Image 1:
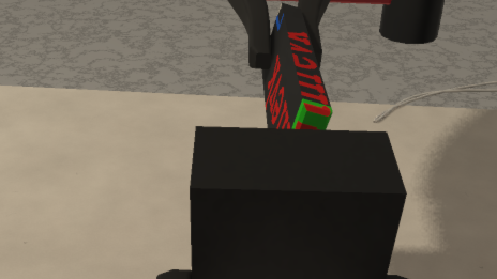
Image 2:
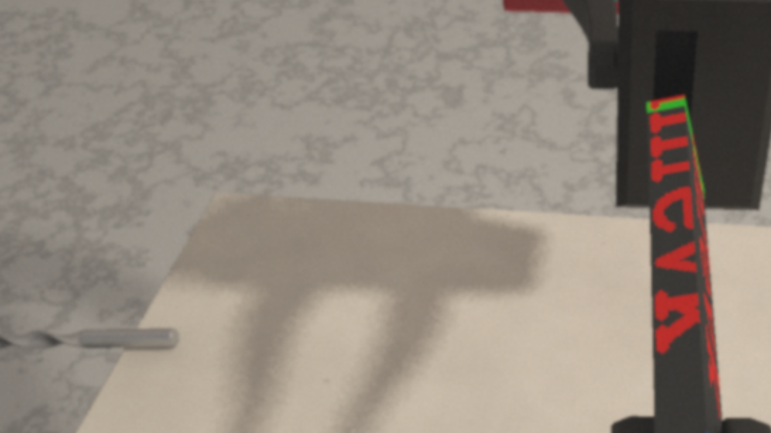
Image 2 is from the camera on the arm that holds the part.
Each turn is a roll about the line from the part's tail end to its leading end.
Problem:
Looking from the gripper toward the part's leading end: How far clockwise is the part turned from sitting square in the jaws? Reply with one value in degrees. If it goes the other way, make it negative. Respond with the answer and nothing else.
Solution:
-14.5
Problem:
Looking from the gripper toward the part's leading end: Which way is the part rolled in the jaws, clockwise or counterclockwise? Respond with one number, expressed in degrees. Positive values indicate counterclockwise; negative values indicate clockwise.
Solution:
+14.5
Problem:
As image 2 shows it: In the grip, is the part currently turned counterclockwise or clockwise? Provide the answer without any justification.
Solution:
counterclockwise
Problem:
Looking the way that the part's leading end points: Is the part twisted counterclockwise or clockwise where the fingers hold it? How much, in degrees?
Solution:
counterclockwise, 14.5°
